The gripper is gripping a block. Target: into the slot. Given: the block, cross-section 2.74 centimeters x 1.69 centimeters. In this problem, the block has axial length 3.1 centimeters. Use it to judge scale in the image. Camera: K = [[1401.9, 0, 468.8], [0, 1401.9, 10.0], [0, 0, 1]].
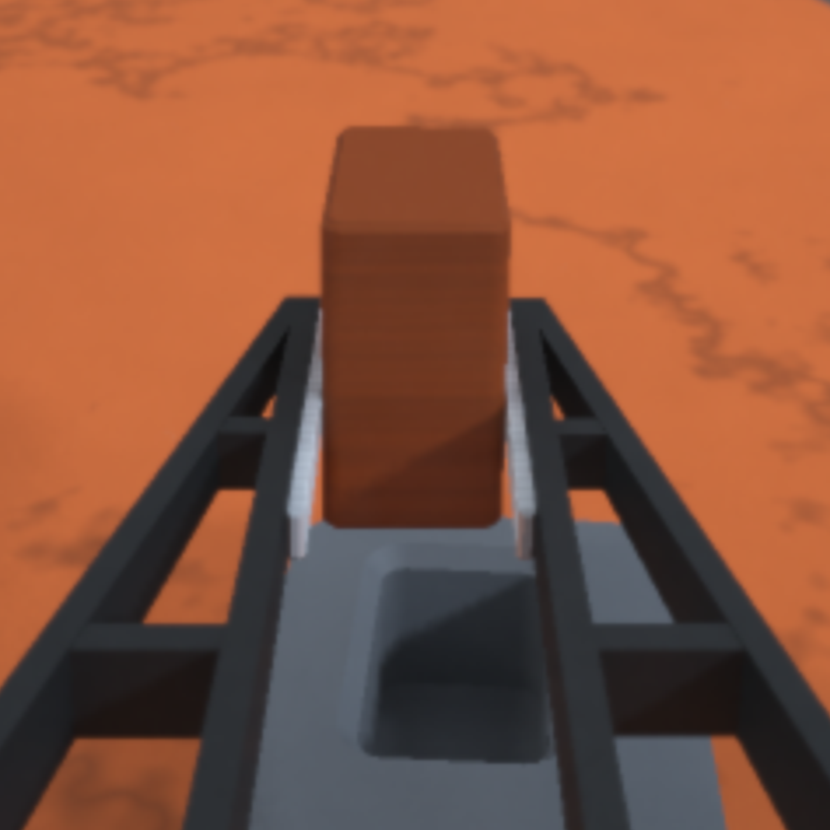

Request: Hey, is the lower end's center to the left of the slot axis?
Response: Yes
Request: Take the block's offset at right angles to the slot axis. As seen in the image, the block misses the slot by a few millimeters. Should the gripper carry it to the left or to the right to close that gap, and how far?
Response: To the right, 5.1 mm
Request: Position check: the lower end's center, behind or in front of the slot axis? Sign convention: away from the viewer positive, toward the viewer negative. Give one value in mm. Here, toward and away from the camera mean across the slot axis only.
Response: 1.7
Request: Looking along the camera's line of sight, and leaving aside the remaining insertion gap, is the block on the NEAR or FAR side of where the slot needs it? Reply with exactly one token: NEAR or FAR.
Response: FAR
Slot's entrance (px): (458, 640)
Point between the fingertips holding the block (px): (415, 315)
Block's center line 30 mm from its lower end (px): (417, 176)
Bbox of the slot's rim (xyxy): [353, 551, 550, 749]
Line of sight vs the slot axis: 52°
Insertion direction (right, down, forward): [-0.02, 0.97, 0.24]
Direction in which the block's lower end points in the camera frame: [-0.02, 0.97, 0.24]
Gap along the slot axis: 20.7 mm
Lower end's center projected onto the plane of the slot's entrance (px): (410, 629)
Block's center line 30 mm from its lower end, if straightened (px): (417, 176)
